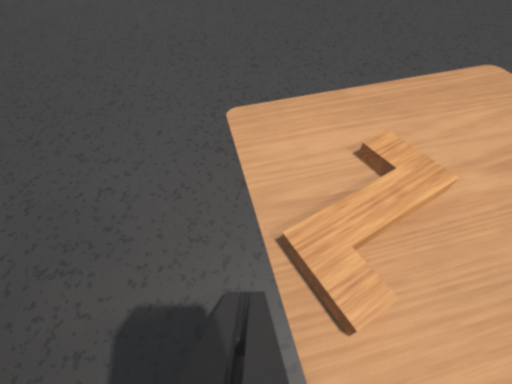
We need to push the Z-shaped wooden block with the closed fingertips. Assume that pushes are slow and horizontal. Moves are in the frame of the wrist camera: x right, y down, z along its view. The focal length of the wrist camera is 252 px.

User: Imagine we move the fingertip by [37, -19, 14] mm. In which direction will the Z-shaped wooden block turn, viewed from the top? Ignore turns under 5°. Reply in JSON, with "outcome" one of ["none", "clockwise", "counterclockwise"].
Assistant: {"outcome": "none"}
